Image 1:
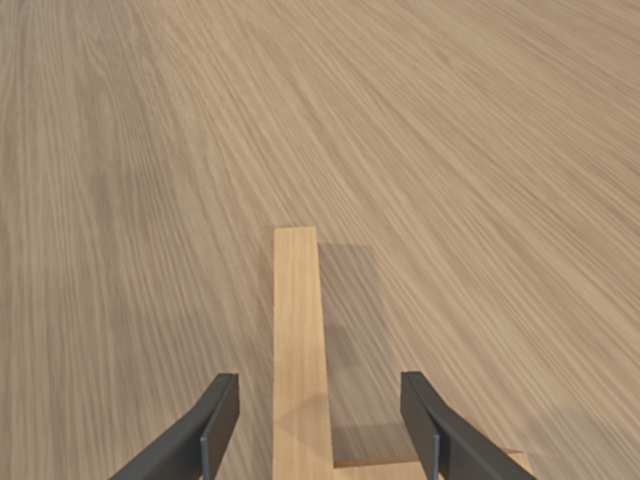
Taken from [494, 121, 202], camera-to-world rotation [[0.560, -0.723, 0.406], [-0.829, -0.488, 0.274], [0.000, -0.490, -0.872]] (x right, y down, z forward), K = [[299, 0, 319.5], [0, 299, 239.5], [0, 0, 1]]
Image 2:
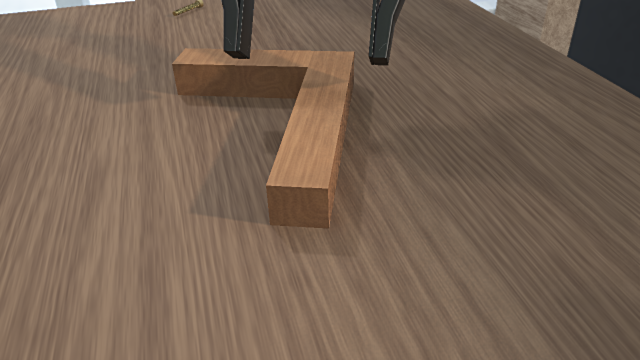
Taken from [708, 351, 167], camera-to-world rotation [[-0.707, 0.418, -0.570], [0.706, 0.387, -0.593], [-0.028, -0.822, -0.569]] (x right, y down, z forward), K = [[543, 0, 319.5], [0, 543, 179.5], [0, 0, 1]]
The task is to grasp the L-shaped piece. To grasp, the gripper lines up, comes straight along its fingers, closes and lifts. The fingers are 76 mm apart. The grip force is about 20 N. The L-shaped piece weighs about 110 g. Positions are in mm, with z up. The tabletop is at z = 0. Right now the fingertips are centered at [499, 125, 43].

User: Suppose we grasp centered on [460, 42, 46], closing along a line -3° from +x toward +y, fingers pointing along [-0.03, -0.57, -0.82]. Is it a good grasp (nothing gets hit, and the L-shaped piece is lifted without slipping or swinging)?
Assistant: No
